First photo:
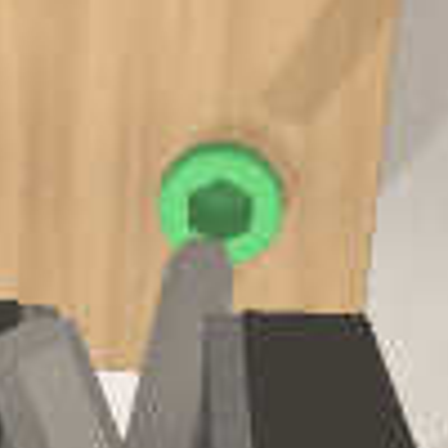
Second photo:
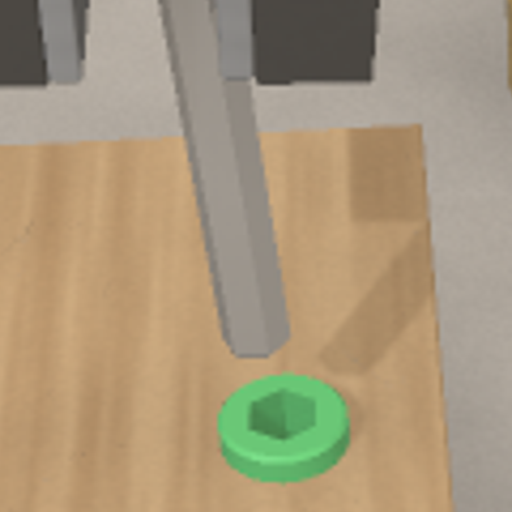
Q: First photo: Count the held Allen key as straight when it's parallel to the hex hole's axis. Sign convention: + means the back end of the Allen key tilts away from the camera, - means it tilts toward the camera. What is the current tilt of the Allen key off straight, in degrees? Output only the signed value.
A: -3.0
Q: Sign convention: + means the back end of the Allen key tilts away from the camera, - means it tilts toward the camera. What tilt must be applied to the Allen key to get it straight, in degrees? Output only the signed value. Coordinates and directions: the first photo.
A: +3.0
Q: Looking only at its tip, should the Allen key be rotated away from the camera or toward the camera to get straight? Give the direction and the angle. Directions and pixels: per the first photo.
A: Toward the camera, 3.0°
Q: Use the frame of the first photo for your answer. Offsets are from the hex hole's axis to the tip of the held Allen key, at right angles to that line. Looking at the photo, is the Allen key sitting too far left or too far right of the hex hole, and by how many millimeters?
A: Too far left, 1.3 mm
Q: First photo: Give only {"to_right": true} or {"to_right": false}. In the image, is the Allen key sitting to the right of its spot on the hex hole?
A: {"to_right": false}
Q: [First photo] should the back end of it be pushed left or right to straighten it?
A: right
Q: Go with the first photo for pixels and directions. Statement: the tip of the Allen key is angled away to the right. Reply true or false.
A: true
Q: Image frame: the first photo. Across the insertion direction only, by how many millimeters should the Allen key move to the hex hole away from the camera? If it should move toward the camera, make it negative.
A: -0.8 mm
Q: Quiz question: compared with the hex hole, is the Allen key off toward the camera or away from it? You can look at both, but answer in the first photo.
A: Away from it
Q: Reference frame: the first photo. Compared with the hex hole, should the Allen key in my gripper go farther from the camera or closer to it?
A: It should go closer to the camera.
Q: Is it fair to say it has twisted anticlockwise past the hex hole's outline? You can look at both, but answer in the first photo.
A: Yes
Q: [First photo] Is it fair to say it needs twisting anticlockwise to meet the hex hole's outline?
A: No
